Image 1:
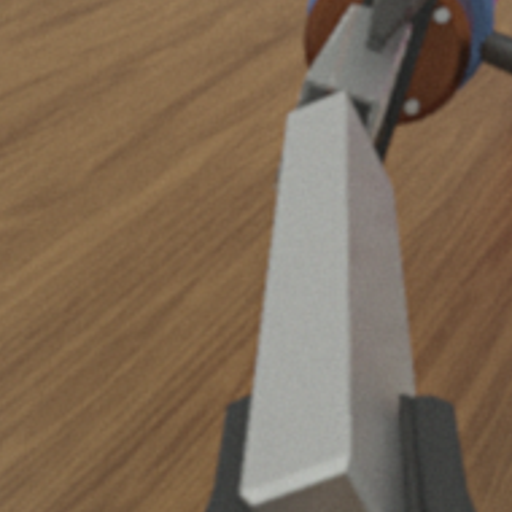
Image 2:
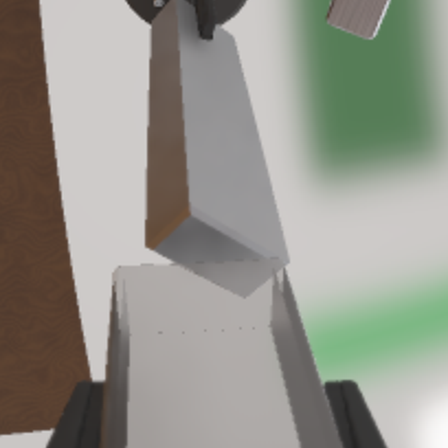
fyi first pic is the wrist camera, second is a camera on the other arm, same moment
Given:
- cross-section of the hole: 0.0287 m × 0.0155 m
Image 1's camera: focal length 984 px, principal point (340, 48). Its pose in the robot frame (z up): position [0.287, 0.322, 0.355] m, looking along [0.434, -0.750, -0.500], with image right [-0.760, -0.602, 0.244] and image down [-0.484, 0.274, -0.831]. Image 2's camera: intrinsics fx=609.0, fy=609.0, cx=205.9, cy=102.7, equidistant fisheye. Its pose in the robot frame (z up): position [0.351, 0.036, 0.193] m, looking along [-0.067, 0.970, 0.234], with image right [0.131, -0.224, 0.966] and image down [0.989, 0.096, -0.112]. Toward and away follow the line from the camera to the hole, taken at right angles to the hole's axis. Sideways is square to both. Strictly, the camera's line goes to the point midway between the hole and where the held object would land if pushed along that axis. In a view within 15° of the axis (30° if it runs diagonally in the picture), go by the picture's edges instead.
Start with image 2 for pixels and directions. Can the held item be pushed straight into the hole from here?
No. Tilt the held item's back end 10° further from the camera, pivoting on its leading end. Turn it 40° clockwise, as seen from its back end. Move the held item 5 mm to the left and 4 mm further from the camera. Then slide it straight in.
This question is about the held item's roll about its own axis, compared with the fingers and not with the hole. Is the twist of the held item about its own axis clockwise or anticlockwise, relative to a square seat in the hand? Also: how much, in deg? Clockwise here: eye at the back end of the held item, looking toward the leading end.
anticlockwise, 24°
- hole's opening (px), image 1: (325, 148)
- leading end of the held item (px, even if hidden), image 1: (341, 149)
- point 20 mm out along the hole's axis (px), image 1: (308, 183)
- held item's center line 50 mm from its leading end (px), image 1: (341, 265)
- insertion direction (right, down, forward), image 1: [0.17, -0.29, 0.94]
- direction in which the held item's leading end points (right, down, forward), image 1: [0.00, -0.33, 0.94]
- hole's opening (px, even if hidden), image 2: (199, 300)
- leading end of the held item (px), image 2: (219, 259)
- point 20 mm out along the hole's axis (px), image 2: (193, 245)
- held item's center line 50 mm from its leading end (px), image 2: (204, 127)
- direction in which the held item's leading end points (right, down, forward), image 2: [0.07, 0.51, -0.86]
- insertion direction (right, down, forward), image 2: [0.08, 0.35, -0.93]
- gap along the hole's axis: 8 mm
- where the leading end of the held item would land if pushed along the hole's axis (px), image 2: (223, 282)
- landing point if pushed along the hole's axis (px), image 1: (347, 136)
